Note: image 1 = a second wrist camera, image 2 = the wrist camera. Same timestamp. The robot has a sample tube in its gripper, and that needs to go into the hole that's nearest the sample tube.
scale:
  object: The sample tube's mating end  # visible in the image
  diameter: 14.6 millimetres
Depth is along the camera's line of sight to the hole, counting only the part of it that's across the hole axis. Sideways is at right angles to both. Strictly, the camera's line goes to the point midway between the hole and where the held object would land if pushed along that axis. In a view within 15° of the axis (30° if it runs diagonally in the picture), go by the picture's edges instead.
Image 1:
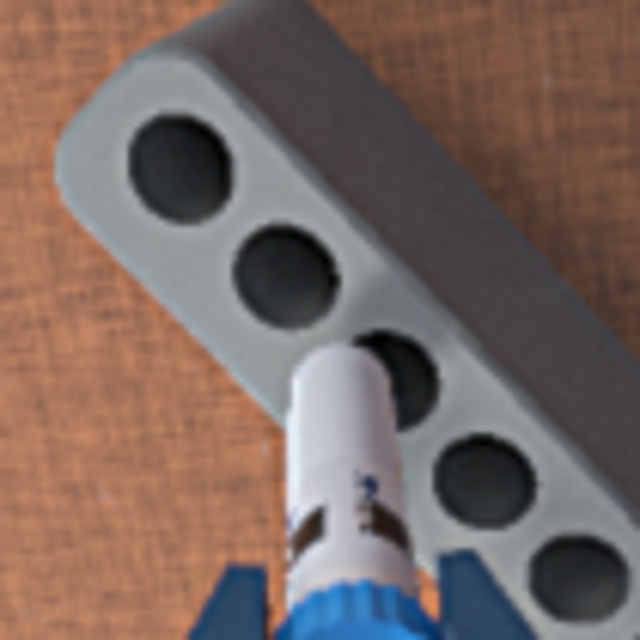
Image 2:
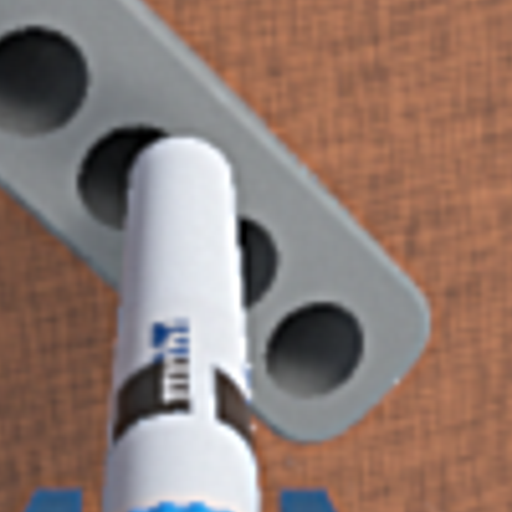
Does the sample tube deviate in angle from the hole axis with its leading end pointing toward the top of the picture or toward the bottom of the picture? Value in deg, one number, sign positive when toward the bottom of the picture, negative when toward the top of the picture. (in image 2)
-2
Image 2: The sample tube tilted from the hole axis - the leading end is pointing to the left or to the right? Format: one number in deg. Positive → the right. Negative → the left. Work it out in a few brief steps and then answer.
Leading end at (180, 182)
50 mm back along its center line: (180, 372)
If it were straight, that would be at (293, 352)
The difference has a component of 110.1 px to the left
At about 8.8 px/mm, that's 110.1 / 8.8 = 12.5 mm
Its tail end leans asin(12.5 / 50) = 14° that way, so its leading end points to the right
So: 14
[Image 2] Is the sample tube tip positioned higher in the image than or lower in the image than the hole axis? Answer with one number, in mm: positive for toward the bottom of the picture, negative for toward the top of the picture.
-0.1
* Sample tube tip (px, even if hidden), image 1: (340, 389)
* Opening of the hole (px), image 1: (387, 382)
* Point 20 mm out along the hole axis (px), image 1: (357, 433)
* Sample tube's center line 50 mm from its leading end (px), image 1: (349, 525)
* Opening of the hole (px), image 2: (132, 177)
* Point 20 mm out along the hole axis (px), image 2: (165, 234)
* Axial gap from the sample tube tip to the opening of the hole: 3.5 mm
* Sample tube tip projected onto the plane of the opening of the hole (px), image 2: (174, 173)
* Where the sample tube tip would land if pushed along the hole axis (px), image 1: (346, 381)
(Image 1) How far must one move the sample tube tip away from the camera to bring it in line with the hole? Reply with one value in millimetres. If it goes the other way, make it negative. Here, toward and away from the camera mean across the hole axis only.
-3.4
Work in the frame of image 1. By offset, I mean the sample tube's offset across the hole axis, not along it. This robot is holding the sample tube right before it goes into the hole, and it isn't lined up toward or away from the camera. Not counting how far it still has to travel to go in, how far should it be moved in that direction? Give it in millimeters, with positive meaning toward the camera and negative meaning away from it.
+3.4 mm
